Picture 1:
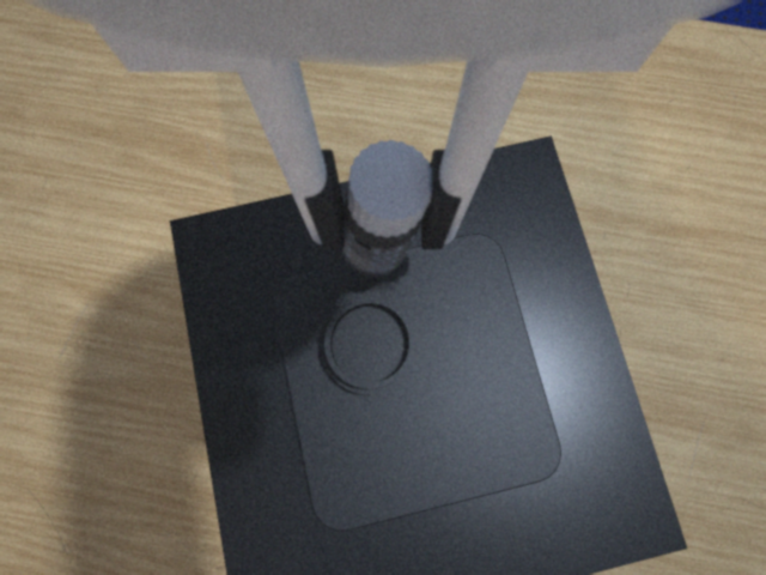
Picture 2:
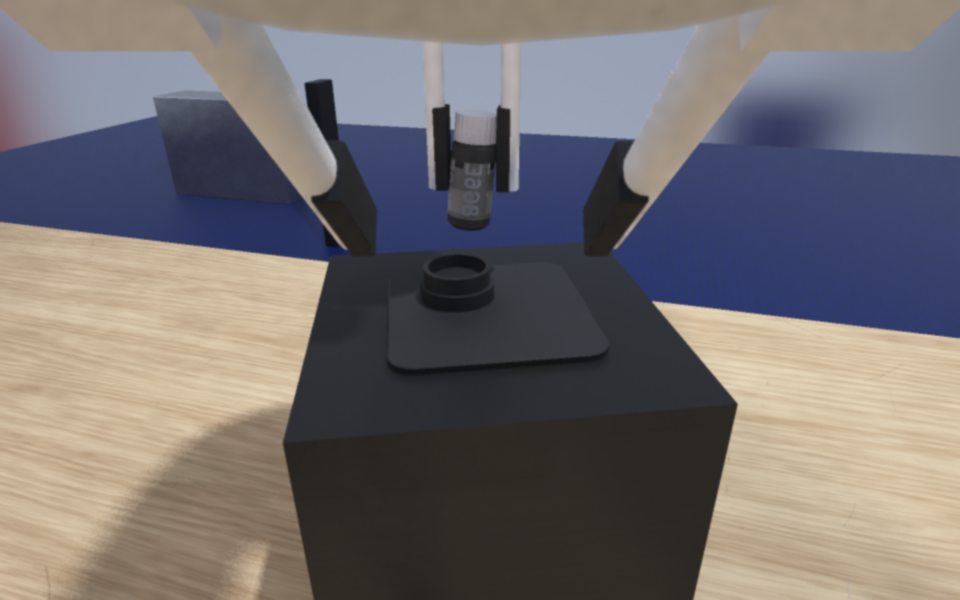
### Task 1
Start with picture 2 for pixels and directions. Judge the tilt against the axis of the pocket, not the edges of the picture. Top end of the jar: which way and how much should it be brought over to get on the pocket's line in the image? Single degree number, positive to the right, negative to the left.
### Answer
-6°
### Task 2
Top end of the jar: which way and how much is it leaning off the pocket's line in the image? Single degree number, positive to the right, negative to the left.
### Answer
6°
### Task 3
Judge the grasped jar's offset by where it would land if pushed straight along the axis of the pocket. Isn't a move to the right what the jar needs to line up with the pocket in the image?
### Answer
No
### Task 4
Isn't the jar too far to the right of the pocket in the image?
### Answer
Yes
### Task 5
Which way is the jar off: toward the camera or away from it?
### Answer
Away from the camera, 29.5 mm.
